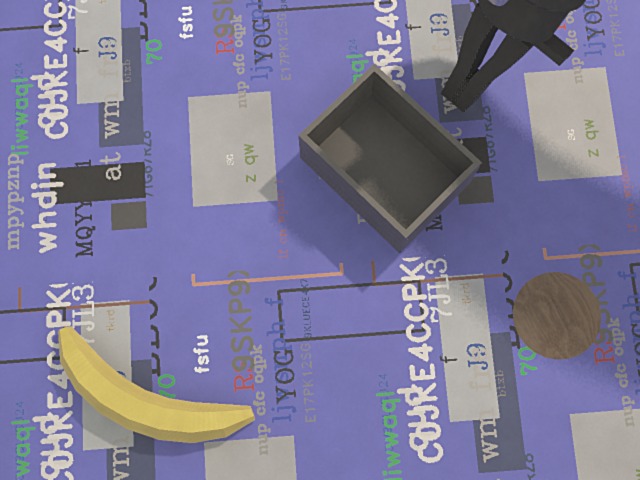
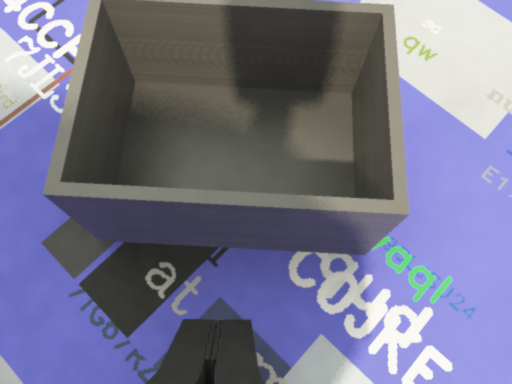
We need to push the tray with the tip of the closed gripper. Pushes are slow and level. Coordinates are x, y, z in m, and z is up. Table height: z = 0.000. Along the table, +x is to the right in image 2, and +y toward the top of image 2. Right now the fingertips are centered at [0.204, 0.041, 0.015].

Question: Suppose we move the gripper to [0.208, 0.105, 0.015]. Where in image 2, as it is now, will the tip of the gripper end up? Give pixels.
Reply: [233, 166]

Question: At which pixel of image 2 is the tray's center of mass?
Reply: [237, 137]

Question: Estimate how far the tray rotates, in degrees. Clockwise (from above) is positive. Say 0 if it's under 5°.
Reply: 0

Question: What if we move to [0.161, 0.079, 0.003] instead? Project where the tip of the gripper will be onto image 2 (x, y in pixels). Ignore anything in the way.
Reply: [105, 241]

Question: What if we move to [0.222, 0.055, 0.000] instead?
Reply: [270, 308]
